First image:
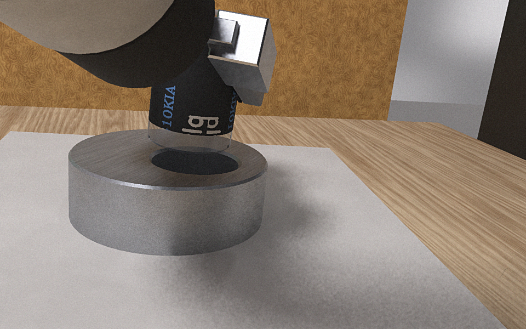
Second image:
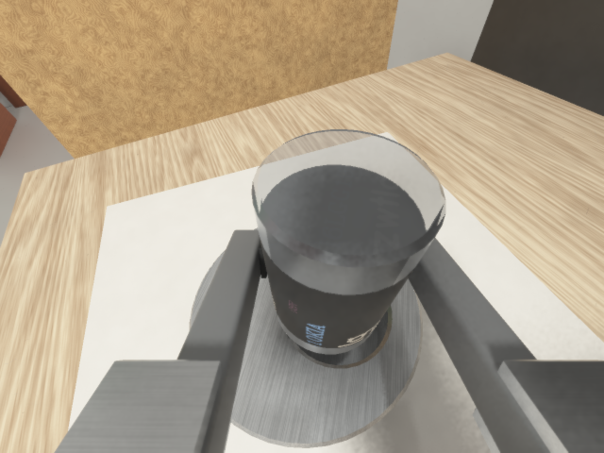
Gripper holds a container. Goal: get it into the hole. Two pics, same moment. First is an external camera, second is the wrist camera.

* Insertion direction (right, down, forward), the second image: [0.06, 0.63, 0.78]
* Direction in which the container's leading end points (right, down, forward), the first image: [-0.16, 0.93, 0.32]
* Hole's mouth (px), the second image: (335, 308)
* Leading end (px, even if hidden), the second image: (326, 299)
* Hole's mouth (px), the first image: (195, 159)
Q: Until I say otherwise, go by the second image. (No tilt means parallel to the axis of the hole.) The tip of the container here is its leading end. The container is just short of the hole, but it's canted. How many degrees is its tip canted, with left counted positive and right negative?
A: +4°
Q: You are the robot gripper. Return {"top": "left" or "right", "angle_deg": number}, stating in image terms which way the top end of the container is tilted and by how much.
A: {"top": "right", "angle_deg": 4}
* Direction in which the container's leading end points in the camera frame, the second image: [0.00, 0.62, 0.78]
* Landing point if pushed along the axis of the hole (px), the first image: (187, 158)
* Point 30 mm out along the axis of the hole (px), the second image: (337, 284)
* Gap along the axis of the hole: 12.2 mm
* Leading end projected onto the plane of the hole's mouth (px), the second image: (326, 308)
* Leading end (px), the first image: (188, 141)
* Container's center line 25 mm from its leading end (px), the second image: (330, 277)
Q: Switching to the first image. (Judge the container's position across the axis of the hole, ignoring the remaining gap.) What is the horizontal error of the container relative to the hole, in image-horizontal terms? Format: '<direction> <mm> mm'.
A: left 5.3 mm
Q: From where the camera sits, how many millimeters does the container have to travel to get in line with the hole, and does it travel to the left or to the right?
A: 5.3 mm, to the right
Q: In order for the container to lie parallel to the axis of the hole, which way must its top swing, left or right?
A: Left
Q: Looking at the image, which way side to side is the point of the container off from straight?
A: Left
